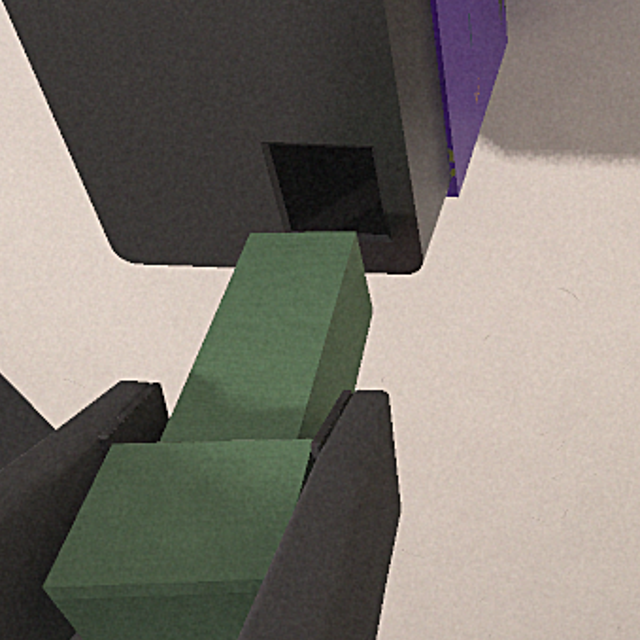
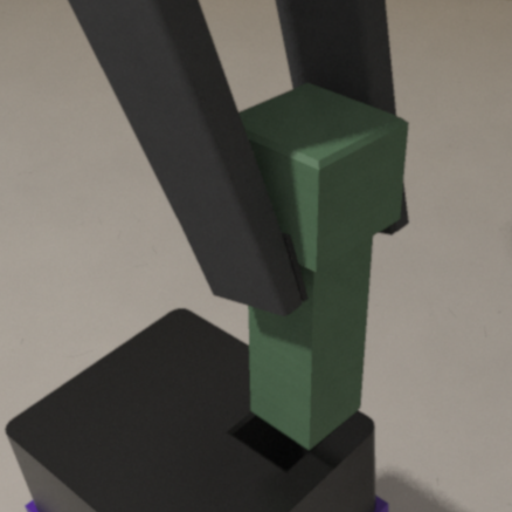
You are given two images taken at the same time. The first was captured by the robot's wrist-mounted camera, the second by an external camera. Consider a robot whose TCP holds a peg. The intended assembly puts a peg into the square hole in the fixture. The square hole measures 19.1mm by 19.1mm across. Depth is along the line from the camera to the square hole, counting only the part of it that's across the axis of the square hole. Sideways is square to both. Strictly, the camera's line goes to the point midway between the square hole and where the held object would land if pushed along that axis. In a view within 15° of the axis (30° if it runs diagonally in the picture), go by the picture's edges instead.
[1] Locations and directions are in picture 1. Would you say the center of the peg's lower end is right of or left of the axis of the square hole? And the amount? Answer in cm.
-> Right, 0.41 cm
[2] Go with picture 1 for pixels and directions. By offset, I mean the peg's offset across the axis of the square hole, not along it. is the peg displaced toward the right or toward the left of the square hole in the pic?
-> toward the right
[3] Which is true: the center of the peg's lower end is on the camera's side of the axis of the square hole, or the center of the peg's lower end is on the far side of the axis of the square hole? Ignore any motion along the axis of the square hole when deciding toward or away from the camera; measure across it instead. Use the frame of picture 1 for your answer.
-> Far side
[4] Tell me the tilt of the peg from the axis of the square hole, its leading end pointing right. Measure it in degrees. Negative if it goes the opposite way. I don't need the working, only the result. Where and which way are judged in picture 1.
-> -4.9
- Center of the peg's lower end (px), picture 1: [314, 272]
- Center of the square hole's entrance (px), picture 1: [328, 194]
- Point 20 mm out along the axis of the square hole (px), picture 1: [296, 254]
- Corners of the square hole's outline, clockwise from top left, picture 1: [266, 146], [370, 150], [386, 237], [290, 234]
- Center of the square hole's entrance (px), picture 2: [284, 427]
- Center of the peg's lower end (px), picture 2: [306, 410]
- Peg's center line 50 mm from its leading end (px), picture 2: [310, 233]
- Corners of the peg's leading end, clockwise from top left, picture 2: [251, 411], [303, 373], [360, 408], [309, 451]
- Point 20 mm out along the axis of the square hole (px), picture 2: [278, 370]
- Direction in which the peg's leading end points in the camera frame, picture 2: [-0.02, 0.81, 0.58]
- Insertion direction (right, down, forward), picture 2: [0.05, 0.78, 0.62]
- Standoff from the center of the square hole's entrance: 1.29 cm
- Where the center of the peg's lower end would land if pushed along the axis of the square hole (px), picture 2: [309, 446]
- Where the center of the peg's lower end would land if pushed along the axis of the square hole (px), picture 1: [333, 233]
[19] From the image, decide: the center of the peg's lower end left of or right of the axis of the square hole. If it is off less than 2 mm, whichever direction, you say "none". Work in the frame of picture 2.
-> Right
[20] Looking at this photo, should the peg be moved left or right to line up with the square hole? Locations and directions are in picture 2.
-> It should be moved left.
